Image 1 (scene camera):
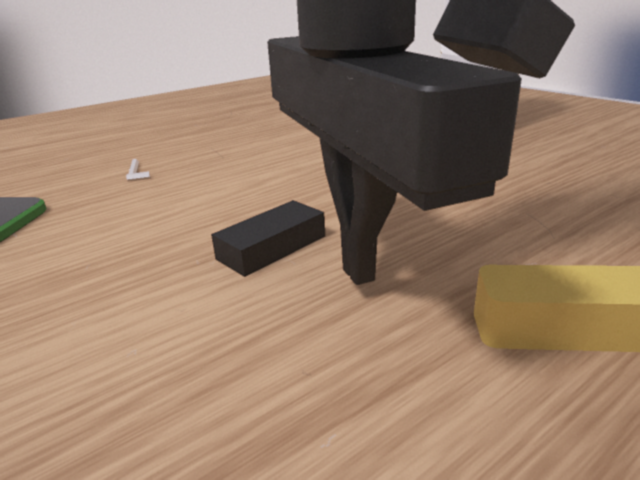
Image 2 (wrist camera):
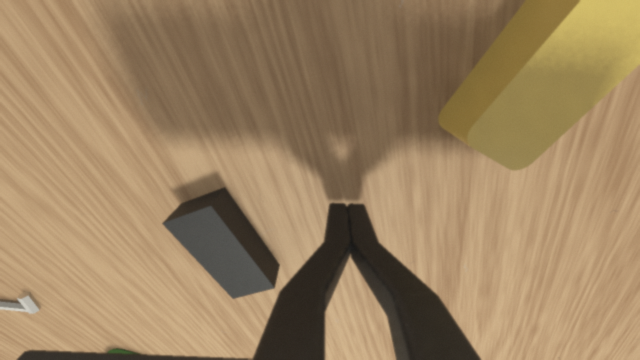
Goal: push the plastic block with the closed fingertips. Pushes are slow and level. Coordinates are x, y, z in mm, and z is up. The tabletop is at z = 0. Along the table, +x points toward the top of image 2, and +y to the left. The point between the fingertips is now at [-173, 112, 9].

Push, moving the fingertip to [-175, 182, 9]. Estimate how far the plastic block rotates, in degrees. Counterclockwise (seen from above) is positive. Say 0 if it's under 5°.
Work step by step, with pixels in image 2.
The push goes from [346, 212] to [189, 213].
In image 2, it goes mostly left.
The center of mass is at [229, 247].
The push's line passes above the center of mass.
Pushing left, above the center of mass, turns it counterclockwise.
Answer: 38
